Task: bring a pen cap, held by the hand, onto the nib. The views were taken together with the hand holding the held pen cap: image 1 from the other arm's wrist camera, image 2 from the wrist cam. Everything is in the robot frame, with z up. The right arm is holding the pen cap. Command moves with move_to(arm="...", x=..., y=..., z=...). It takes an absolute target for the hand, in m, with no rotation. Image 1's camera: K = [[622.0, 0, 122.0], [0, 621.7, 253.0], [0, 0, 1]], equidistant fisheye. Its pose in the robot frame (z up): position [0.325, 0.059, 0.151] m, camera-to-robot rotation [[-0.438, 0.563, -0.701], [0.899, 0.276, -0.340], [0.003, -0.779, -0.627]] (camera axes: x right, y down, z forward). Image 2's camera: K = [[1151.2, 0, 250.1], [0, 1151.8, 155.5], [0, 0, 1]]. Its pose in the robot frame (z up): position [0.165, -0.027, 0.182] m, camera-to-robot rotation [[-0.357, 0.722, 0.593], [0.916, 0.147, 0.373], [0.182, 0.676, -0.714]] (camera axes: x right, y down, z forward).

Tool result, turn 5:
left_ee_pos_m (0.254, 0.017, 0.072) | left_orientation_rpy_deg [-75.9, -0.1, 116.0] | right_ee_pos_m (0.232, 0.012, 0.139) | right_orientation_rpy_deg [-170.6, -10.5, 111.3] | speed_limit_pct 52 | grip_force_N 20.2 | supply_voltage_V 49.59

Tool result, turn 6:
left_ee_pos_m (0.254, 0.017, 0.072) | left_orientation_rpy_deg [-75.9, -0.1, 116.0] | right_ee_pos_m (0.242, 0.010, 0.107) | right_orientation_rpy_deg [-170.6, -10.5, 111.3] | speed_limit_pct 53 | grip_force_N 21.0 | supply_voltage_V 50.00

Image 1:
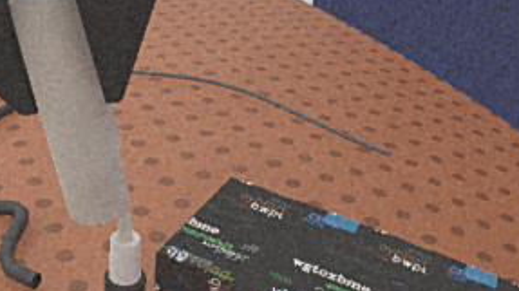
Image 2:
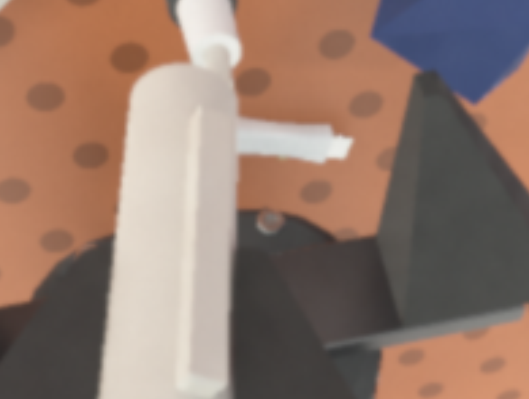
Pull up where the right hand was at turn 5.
(0.232, 0.012, 0.139)
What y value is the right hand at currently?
0.010
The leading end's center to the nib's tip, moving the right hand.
move_to(arm="right", x=0.240, y=0.014, z=0.106)
